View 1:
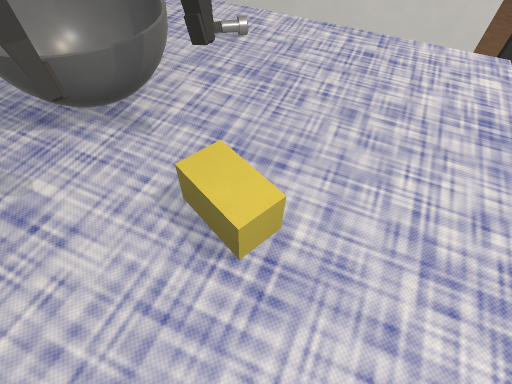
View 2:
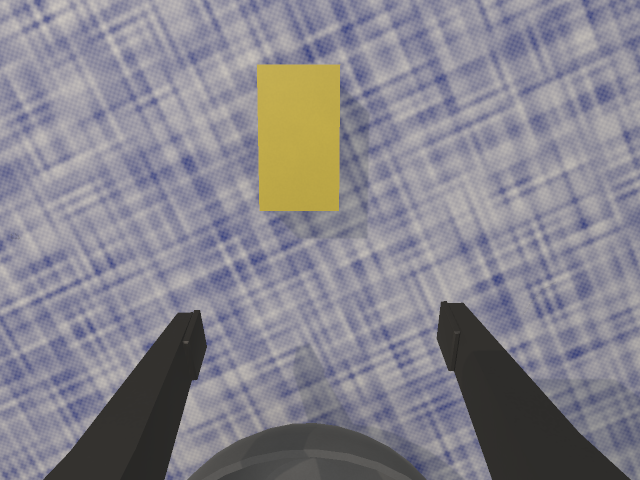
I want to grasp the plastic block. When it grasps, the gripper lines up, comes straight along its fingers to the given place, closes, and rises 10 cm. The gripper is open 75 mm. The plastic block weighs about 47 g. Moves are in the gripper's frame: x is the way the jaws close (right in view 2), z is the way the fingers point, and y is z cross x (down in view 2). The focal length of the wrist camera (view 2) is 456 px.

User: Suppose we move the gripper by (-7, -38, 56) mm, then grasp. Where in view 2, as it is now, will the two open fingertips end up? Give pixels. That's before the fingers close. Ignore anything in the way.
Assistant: (200, 160) and (393, 153)

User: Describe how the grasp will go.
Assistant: It's held firmly, and lifts cleanly.
